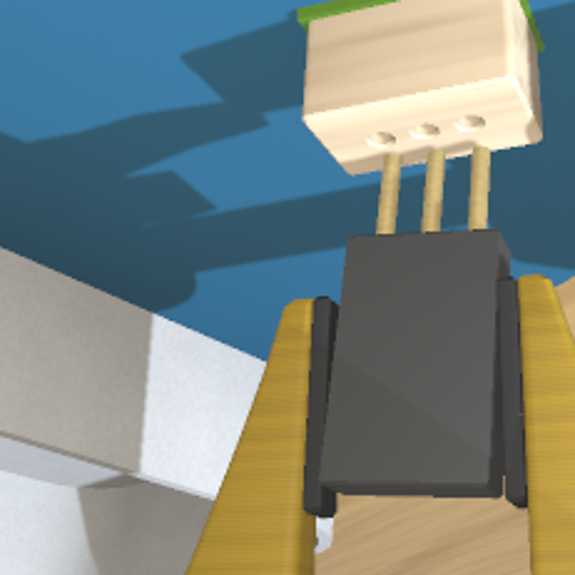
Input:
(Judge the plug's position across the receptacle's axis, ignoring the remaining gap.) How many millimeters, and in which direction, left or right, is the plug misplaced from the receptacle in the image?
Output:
1.3 mm, right
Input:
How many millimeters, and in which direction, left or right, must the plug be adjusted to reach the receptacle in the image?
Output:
1.3 mm, left
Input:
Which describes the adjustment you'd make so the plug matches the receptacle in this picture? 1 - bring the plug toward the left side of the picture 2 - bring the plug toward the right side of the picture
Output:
1
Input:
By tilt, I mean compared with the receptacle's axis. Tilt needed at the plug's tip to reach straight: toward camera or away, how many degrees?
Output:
Away, 2°
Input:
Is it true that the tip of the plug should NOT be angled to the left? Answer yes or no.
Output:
no
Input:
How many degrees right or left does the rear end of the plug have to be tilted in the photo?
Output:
4° right.
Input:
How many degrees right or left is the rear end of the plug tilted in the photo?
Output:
4° left.
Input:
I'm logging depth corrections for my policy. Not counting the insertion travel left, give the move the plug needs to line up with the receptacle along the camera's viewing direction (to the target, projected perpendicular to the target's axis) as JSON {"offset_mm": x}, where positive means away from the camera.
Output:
{"offset_mm": -3.6}
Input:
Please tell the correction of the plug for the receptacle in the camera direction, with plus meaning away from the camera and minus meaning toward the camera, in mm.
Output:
-3.6 mm
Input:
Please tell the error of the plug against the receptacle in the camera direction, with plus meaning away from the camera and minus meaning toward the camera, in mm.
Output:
+3.6 mm
